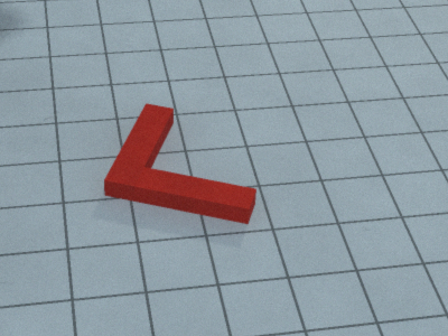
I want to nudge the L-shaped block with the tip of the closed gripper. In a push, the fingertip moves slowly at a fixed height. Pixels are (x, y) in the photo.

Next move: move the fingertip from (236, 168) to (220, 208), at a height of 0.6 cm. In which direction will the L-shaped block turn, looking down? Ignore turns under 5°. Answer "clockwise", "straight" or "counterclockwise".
clockwise
